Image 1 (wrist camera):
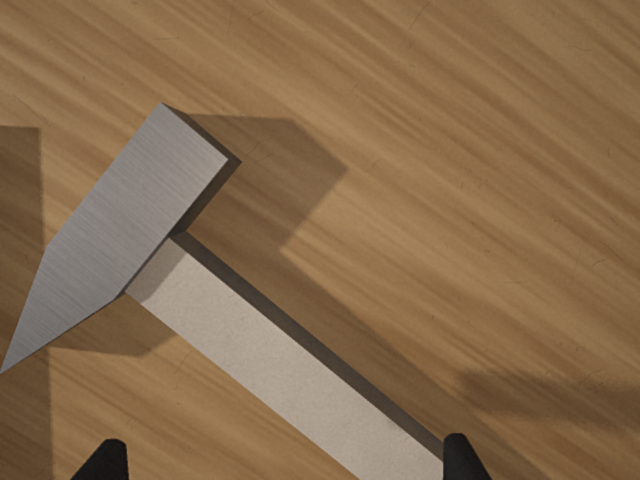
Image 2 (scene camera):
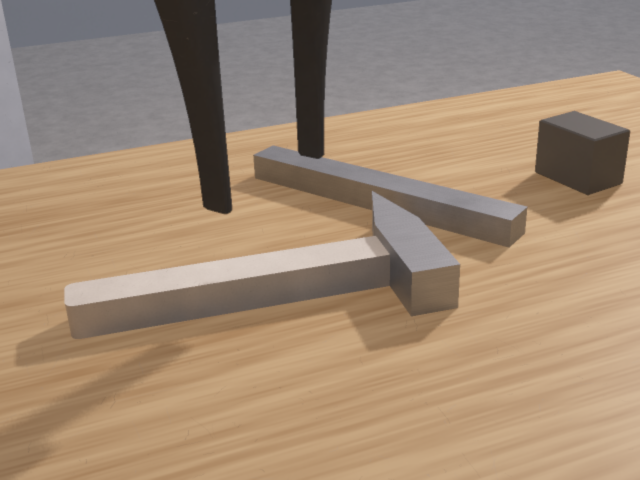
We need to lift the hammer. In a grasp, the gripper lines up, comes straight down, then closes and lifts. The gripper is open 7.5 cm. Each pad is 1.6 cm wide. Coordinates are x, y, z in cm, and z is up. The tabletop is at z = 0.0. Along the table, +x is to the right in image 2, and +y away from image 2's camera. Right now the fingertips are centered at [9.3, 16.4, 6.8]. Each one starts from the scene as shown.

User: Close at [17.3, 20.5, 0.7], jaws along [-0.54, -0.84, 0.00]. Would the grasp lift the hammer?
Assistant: No

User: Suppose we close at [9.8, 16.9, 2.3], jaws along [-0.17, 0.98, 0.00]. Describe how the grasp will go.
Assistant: The fingers miss it, and close on air.

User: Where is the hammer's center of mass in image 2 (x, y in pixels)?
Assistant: [390, 257]
